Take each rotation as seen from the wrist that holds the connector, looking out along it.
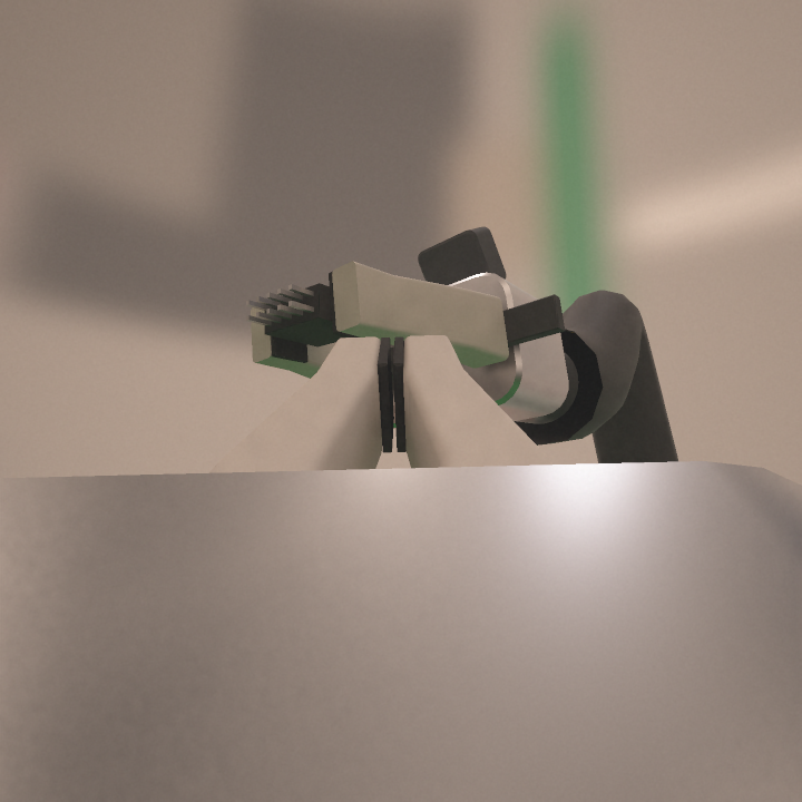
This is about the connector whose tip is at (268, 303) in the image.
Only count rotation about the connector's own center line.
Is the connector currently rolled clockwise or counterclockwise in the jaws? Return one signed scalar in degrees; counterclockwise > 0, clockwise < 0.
4
